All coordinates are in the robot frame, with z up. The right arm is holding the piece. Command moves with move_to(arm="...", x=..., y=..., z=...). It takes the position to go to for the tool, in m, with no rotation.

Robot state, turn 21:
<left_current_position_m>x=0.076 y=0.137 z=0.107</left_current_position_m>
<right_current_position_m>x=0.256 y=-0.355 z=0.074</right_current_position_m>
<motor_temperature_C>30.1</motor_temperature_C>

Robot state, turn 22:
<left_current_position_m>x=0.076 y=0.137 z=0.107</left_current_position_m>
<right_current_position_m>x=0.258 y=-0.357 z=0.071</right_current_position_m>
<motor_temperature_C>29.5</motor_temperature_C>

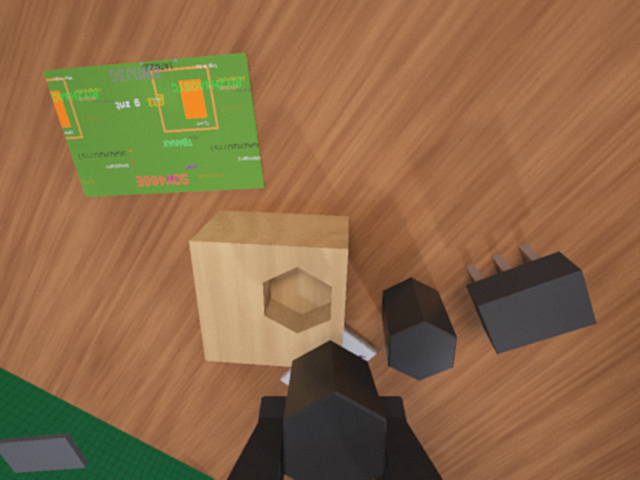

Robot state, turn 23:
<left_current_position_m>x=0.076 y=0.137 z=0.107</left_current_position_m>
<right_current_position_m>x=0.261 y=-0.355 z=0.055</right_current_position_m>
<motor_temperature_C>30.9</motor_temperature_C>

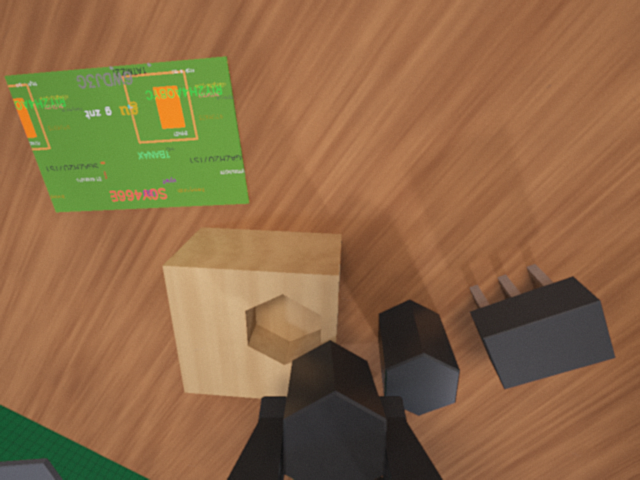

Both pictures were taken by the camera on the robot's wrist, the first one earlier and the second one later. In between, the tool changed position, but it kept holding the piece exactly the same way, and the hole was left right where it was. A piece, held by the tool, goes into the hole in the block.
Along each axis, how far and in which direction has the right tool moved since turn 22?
x=0.003 y=0.002 z=-0.016

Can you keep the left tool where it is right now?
move_to(arm="left", x=0.076, y=0.137, z=0.107)
